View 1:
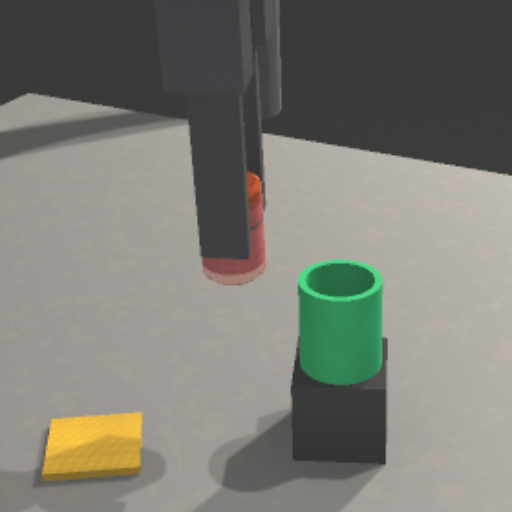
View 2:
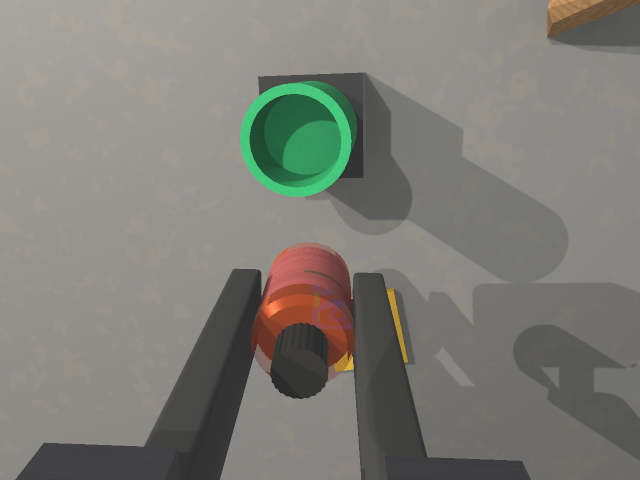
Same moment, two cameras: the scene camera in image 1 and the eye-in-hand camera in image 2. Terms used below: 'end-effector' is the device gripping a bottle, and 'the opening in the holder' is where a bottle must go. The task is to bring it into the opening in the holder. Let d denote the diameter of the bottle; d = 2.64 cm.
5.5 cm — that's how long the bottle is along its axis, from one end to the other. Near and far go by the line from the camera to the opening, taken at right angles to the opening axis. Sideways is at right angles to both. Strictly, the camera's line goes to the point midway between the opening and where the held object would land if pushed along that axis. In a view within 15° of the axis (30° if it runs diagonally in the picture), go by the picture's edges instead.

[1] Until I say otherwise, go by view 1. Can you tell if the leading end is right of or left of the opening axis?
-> left
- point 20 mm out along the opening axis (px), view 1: (339, 236)
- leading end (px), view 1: (234, 270)
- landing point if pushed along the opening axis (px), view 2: (311, 272)
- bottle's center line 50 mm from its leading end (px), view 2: (300, 362)
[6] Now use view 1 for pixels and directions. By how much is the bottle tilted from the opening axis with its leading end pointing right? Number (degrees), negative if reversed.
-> 1
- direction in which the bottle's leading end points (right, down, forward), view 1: [0.05, 0.88, 0.47]
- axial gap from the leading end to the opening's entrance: 5.1 mm
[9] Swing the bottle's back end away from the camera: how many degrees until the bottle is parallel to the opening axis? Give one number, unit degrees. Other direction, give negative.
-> 5
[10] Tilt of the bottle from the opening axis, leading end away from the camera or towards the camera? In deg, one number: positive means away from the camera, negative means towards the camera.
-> 5
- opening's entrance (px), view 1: (340, 279)
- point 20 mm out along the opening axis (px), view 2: (283, 151)
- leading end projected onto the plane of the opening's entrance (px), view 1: (235, 281)
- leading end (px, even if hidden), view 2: (309, 277)
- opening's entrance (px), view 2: (294, 142)
